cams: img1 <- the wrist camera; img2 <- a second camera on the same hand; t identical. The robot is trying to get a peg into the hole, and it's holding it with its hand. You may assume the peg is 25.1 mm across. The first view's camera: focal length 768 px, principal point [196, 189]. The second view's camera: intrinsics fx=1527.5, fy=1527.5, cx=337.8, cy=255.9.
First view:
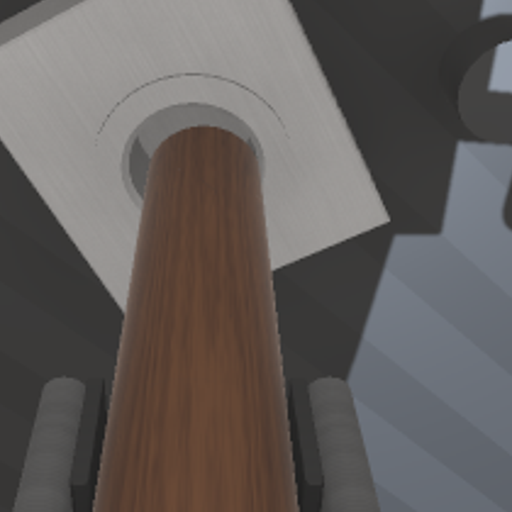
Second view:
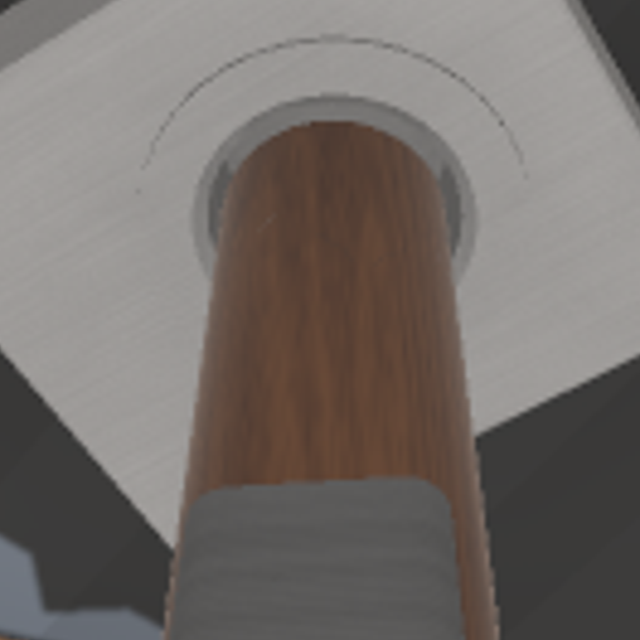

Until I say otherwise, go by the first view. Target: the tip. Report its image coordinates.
[204, 177]
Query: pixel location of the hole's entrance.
[193, 169]
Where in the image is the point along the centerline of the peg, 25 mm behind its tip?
[202, 237]
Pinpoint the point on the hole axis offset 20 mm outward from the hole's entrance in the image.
[192, 214]
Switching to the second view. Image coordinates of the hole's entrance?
[334, 227]
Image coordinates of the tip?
[333, 222]
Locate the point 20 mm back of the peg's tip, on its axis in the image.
[333, 318]
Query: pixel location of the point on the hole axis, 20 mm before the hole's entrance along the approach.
[333, 317]
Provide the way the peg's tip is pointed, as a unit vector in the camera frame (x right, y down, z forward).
[0.00, -0.50, 0.87]
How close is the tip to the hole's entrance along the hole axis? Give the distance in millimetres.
3 mm
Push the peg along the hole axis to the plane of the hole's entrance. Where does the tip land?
[333, 207]
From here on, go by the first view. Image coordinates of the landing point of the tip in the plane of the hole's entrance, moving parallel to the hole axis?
[203, 170]
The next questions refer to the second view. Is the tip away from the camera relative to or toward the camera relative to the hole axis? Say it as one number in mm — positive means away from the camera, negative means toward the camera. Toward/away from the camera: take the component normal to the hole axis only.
-2
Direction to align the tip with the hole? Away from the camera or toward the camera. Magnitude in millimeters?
2 mm away
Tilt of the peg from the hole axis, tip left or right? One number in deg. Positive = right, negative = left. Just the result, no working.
-0.1
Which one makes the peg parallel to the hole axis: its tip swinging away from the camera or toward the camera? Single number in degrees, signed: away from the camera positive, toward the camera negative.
1.1
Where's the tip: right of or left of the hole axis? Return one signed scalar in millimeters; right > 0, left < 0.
0
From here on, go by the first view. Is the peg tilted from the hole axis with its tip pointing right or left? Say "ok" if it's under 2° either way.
ok
